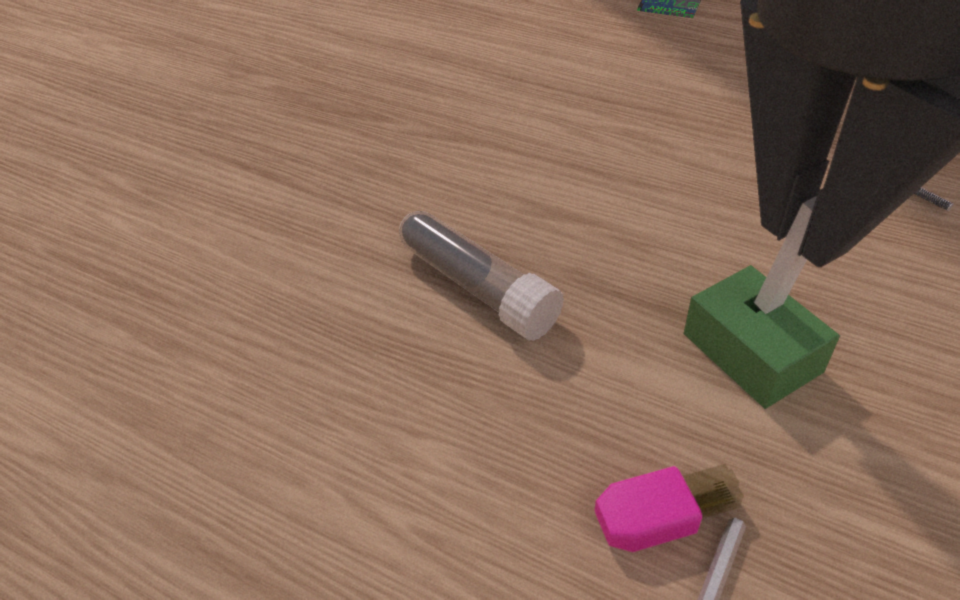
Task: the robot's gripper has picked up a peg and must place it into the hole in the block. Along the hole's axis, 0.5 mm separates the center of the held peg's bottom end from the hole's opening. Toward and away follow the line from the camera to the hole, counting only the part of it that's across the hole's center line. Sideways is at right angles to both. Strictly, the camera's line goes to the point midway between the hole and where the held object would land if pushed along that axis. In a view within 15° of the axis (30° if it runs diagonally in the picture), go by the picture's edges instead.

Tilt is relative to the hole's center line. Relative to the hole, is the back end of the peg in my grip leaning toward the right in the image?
Yes

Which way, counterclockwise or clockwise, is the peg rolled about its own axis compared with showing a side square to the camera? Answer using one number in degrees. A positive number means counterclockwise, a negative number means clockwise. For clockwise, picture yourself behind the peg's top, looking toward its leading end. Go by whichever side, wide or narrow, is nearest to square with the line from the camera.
-26

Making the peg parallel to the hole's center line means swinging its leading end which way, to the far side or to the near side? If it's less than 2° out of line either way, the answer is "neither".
near side

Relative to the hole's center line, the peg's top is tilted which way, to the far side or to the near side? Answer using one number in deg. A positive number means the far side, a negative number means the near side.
-4
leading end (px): [768, 303]
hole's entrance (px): [758, 302]
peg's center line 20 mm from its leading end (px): [788, 265]
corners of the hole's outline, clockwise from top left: [743, 302], [761, 292], [774, 302], [756, 312]
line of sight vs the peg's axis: 41°
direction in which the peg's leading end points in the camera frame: [-0.02, 0.60, 0.80]
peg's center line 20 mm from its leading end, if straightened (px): [782, 260]
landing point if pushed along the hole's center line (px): [768, 304]
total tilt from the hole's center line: 7°
